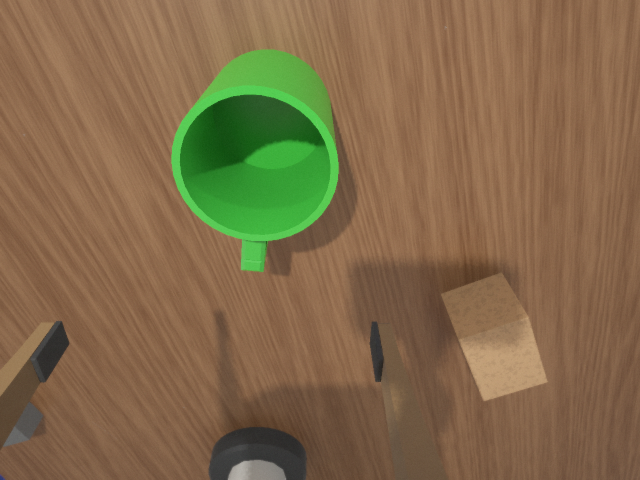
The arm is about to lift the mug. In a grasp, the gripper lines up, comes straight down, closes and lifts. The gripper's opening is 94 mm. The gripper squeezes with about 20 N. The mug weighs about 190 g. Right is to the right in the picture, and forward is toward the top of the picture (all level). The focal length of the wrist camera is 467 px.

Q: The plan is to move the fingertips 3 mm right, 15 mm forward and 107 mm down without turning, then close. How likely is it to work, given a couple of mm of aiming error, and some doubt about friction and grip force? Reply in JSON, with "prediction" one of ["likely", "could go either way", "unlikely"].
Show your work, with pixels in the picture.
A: Open fingertips: (162, 156) and (355, 158)
Their height above the table: 56 mm
Way in: clear.
The fingers overlap it by 27 mm from their tips.
Width at the pads: 71 mm
Once gripped, the pads press on it head-on.
Weight: about 190 g
Center of mass: (264, 146), 3 mm horizontally from the middle of where it's gripped
The pads can hold that.
Answer: {"prediction": "likely"}
